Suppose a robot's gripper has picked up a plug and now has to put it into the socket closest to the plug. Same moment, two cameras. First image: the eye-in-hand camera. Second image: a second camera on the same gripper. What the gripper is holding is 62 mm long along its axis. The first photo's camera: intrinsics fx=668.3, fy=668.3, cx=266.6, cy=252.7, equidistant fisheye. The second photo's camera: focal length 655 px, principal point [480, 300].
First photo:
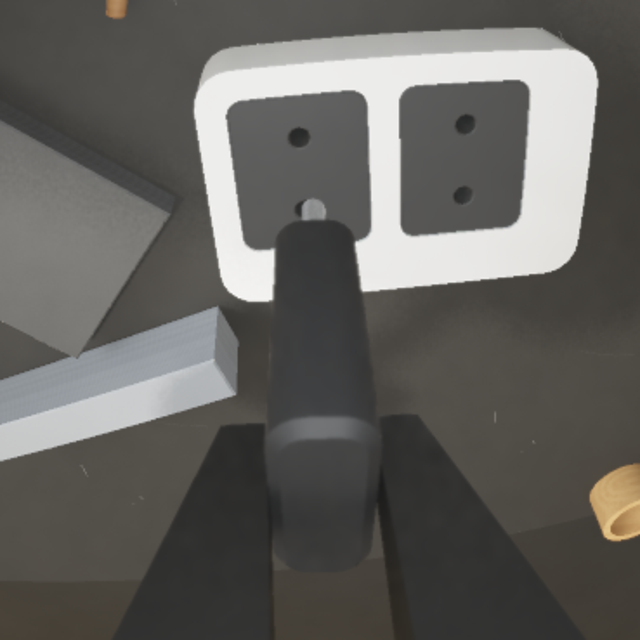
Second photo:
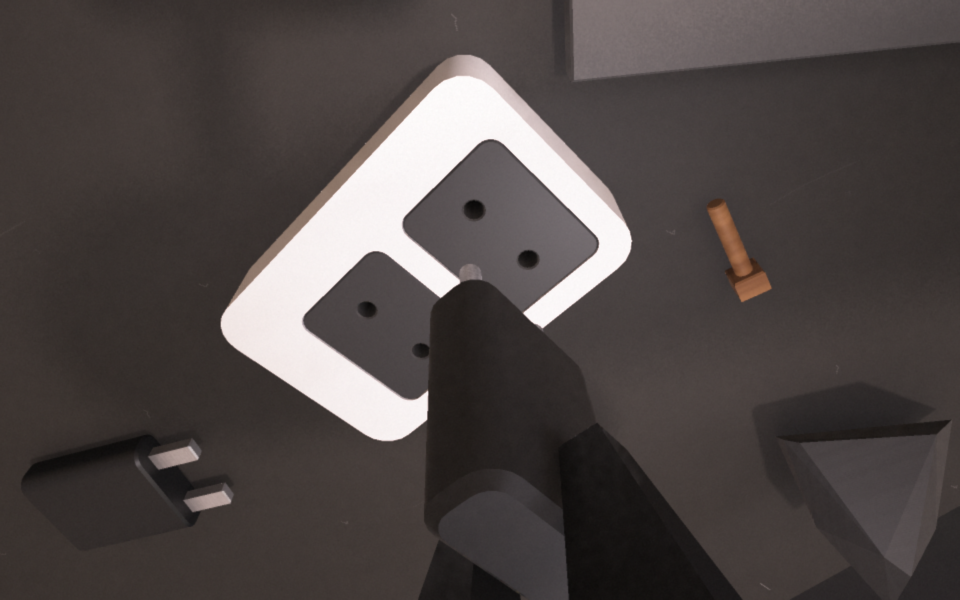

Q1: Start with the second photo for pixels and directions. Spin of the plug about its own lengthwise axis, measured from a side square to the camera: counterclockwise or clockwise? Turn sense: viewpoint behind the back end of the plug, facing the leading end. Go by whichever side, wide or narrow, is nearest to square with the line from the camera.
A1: counterclockwise

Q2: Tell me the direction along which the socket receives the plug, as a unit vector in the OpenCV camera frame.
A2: [-0.01, -0.53, 0.85]

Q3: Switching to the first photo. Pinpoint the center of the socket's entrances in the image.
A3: [302, 175]

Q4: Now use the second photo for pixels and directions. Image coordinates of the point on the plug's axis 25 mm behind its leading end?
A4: [513, 377]

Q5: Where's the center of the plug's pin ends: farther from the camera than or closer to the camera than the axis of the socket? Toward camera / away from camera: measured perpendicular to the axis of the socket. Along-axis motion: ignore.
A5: closer

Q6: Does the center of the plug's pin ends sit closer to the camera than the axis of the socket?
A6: yes

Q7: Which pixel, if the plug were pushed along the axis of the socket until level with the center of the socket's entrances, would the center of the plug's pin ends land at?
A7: [496, 233]

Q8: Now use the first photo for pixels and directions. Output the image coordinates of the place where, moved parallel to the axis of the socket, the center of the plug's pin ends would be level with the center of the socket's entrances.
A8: [304, 180]

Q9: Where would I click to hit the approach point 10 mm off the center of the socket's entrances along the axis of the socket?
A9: [305, 194]

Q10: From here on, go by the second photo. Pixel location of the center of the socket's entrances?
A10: [501, 235]

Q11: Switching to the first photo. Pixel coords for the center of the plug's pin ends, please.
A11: [314, 250]

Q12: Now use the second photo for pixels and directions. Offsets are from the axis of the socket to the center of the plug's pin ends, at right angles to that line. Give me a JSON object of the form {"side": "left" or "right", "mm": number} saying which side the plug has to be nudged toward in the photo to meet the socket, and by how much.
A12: {"side": "right", "mm": 1}

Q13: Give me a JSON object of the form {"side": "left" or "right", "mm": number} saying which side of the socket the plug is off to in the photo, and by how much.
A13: {"side": "left", "mm": 1}

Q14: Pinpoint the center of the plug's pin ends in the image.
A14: [502, 302]

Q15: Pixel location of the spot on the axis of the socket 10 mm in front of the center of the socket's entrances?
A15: [503, 255]

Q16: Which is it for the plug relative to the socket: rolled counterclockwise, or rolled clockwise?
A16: clockwise

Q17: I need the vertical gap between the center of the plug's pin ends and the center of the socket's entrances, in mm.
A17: 32

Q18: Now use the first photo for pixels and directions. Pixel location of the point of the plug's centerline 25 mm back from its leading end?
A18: [317, 330]

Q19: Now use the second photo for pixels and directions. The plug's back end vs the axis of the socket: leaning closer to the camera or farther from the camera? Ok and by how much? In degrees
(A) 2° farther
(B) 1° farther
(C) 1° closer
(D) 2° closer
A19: D

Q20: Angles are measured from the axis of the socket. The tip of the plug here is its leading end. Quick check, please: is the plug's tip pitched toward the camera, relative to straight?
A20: No

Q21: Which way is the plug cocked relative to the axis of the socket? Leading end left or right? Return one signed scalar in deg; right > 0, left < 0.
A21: -2

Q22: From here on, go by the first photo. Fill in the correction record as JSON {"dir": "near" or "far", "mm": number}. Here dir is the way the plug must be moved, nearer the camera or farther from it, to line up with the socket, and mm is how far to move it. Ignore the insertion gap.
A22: {"dir": "near", "mm": 1}

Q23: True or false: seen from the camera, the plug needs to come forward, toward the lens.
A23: True
